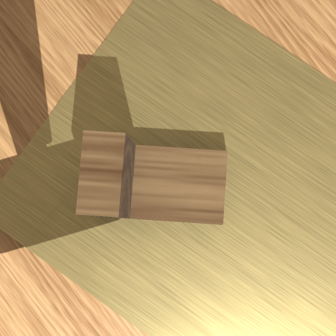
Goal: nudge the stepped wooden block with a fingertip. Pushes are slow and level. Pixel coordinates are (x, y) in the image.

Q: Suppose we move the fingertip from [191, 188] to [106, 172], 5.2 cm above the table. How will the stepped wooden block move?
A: It slides along with almost no turn.
